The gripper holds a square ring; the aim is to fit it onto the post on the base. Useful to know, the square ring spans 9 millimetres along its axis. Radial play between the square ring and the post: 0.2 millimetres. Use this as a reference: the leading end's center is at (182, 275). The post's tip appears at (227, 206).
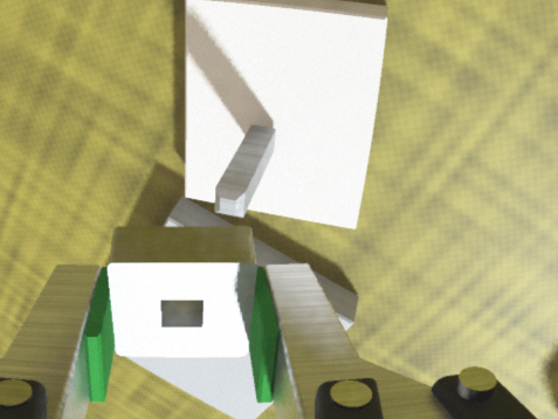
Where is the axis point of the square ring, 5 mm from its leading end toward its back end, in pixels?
(182, 297)
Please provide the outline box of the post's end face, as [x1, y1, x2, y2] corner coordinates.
[219, 197, 235, 214]
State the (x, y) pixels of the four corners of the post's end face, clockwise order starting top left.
(220, 197), (235, 200), (234, 214), (219, 211)
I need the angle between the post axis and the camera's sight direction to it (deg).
37
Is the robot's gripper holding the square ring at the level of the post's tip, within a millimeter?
No
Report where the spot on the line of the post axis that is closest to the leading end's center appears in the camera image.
(183, 287)
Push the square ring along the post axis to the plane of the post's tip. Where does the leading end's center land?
(227, 194)
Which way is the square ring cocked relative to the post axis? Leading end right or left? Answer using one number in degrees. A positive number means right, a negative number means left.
-20
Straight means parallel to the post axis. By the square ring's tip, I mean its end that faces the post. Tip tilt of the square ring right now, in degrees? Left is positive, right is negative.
+20°
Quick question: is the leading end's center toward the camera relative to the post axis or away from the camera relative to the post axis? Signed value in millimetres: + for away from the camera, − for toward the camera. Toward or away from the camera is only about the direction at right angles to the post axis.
-2
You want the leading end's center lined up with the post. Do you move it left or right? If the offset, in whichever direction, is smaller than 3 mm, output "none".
none
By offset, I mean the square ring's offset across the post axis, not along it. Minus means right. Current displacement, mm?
1 mm
